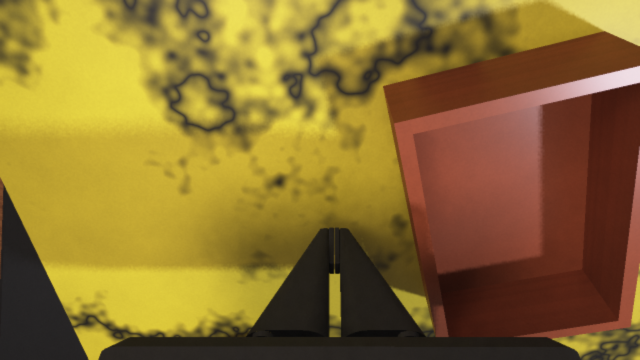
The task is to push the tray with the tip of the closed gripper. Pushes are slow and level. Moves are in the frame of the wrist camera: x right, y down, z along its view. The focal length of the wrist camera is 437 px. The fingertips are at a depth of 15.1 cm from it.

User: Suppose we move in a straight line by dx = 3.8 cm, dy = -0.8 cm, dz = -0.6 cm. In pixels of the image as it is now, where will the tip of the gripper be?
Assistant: (450, 210)

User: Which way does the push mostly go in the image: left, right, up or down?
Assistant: right

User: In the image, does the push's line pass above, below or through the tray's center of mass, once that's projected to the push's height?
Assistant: Through it

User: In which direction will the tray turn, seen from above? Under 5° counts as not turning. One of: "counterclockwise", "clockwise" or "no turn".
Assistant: no turn

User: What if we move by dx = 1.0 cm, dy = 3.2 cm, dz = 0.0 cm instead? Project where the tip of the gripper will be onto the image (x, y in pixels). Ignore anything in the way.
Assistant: (363, 327)

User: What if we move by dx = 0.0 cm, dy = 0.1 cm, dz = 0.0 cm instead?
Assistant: (334, 235)

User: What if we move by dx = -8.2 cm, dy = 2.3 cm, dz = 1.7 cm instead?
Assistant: (119, 288)

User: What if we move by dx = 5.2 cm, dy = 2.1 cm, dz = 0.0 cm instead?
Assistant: (485, 294)
